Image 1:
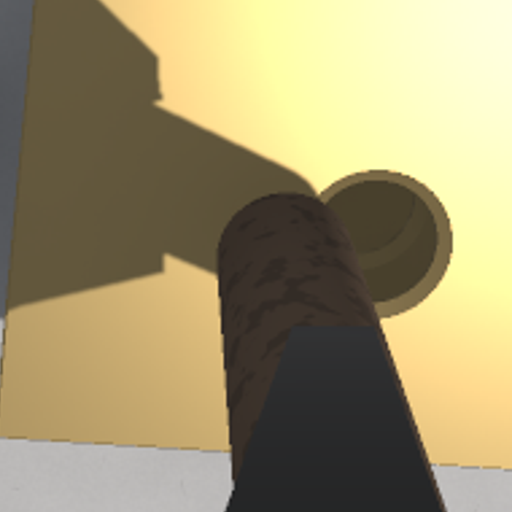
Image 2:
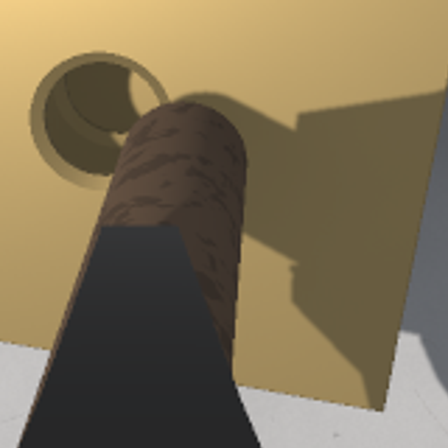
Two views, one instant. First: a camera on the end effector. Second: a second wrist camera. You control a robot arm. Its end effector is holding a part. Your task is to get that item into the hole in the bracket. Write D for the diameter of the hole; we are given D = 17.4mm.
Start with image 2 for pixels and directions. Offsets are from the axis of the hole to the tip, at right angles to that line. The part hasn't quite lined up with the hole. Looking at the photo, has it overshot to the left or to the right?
It has overshot to the right.
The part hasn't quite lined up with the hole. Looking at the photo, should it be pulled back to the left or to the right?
It should be pulled back to the left.
